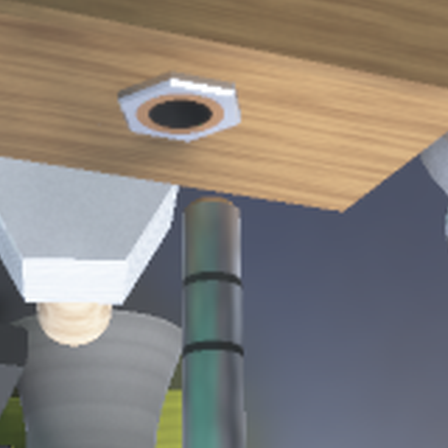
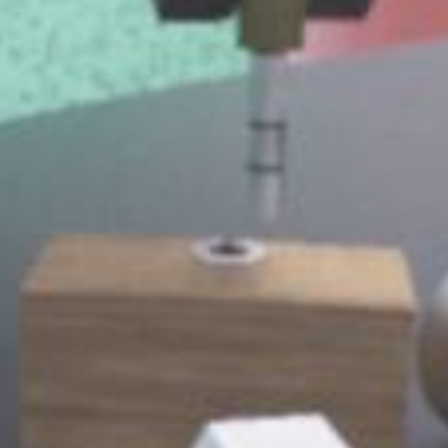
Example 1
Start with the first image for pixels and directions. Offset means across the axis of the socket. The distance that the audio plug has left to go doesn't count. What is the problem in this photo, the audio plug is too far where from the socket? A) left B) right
B
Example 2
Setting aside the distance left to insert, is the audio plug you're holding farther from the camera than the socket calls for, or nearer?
Farther
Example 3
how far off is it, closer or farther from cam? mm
farther, 7.5 mm
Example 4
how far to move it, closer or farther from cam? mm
closer, 7.5 mm
